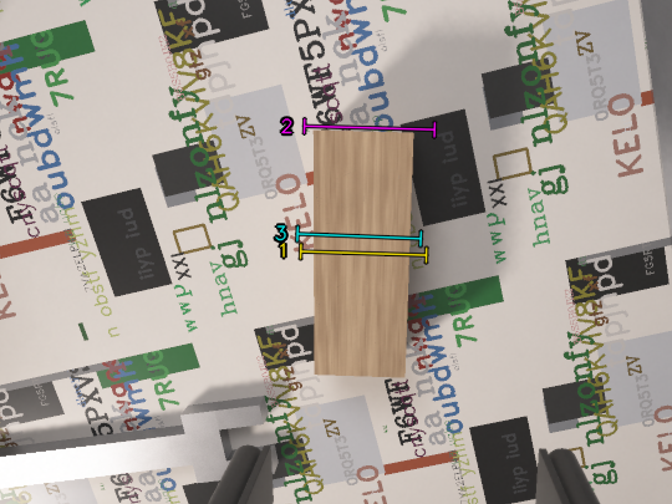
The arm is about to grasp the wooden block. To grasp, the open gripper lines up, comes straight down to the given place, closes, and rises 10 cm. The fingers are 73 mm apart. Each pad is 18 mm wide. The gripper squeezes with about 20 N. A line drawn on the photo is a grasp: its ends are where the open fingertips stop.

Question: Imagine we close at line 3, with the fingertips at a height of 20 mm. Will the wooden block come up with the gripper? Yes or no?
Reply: Yes
